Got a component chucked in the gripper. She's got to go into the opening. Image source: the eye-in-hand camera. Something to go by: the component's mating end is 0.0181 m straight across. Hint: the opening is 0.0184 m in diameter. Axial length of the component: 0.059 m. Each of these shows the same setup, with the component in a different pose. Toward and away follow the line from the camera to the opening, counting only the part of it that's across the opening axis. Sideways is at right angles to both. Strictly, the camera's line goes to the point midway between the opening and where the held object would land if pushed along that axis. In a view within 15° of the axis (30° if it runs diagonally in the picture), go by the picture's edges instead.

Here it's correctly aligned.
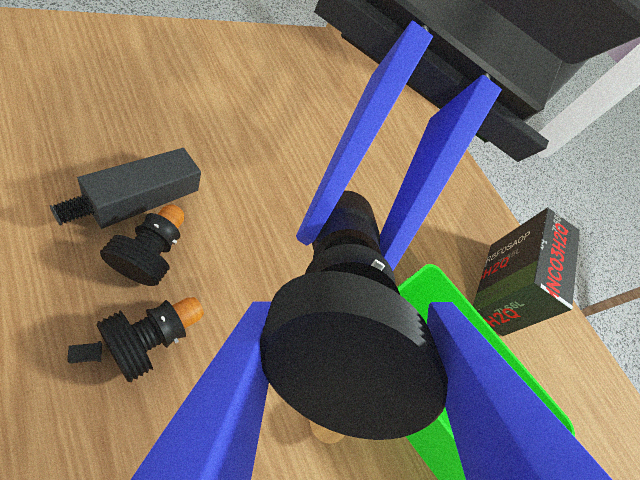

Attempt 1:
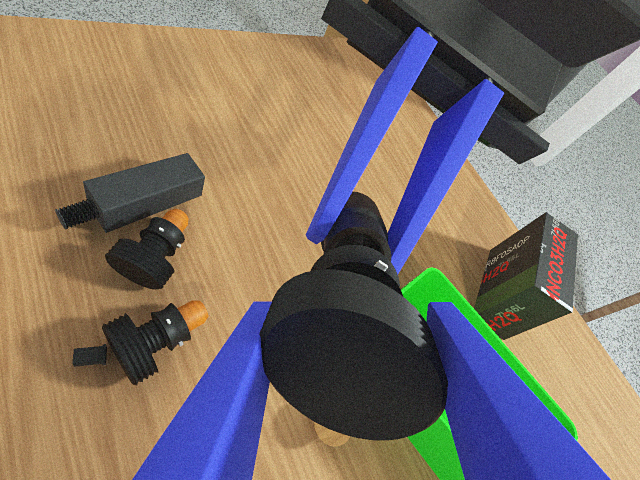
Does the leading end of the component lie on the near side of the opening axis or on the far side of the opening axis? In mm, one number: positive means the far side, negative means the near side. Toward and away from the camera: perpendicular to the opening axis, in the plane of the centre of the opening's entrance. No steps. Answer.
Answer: 0
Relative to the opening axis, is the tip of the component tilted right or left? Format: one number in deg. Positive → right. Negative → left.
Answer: 2.9
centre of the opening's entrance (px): (357, 258)
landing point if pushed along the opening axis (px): (352, 260)

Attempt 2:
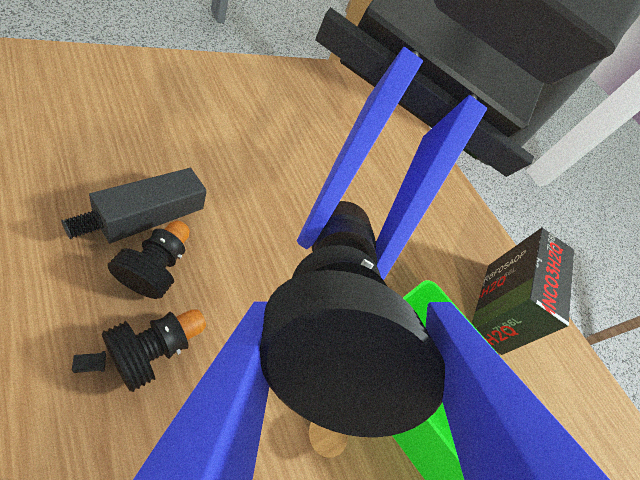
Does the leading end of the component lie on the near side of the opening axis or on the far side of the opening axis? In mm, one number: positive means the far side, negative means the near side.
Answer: -2
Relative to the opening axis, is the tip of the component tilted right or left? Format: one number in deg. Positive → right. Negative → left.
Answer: -6.4
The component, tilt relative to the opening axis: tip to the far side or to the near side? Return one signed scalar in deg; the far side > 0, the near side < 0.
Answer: -2.6
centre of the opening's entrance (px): (344, 262)
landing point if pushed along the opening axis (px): (331, 256)

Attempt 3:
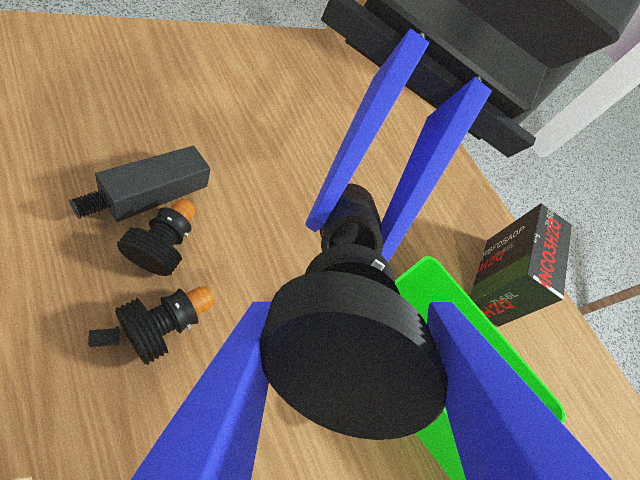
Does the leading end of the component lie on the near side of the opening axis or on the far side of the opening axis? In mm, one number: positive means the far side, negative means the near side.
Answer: -1
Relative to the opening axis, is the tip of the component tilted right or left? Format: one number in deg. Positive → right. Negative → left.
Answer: 0.0
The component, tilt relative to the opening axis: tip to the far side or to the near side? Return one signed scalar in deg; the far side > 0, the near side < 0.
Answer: 0.0
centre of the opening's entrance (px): (352, 245)
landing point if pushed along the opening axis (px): (346, 243)

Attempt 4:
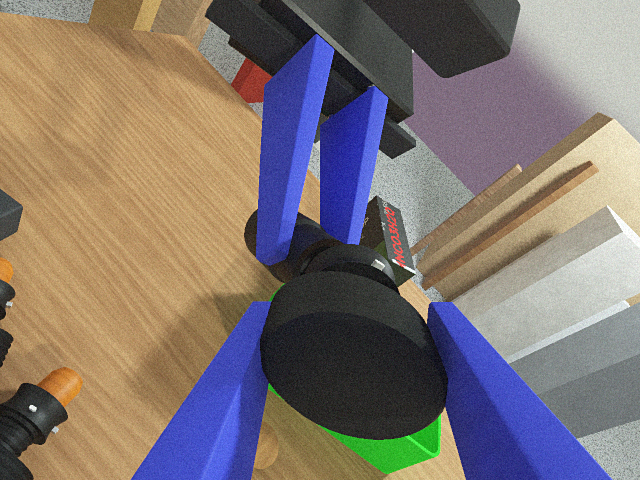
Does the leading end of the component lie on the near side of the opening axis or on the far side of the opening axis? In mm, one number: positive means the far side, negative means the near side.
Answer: 3
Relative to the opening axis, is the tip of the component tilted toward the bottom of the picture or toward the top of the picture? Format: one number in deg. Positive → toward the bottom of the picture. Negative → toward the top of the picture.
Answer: -20.5
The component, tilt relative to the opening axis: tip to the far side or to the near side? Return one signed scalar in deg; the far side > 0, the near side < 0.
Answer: 23.1
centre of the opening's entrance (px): (323, 271)
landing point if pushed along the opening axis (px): (341, 259)

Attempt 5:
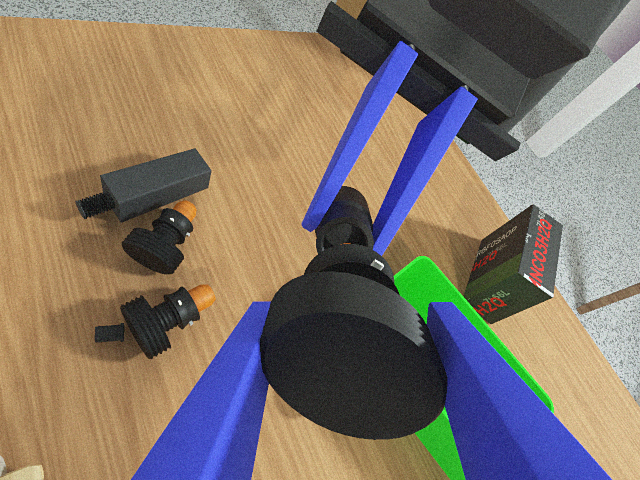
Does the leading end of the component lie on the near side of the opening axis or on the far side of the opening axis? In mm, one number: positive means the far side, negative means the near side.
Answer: -5
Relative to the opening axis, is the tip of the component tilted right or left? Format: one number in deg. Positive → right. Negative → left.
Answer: -0.3
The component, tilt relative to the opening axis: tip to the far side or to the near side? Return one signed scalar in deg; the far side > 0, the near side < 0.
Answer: -0.2
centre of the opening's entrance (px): (344, 244)
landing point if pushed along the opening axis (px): (344, 234)

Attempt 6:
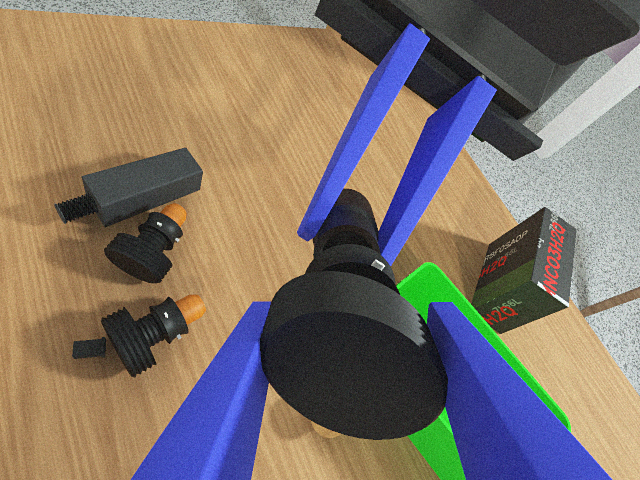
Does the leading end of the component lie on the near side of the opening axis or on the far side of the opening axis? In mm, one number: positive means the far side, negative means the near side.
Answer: 0
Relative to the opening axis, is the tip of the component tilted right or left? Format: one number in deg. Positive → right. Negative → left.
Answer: 0.0
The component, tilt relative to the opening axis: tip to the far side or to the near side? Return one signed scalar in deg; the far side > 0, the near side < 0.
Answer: 0.0
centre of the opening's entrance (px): (346, 256)
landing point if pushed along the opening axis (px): (346, 256)

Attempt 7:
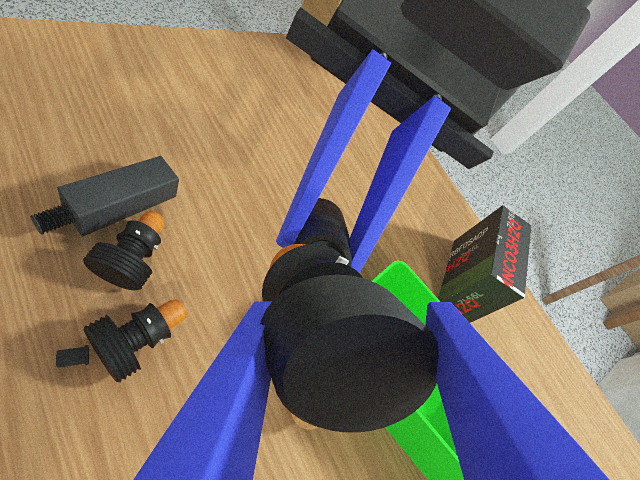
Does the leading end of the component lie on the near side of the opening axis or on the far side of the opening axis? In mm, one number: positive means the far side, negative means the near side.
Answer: -10
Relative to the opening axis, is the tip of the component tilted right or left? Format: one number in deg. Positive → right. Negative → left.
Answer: -18.0
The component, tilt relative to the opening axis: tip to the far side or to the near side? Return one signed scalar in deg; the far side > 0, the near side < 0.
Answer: -1.3
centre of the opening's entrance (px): (321, 262)
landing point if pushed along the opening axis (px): (293, 240)
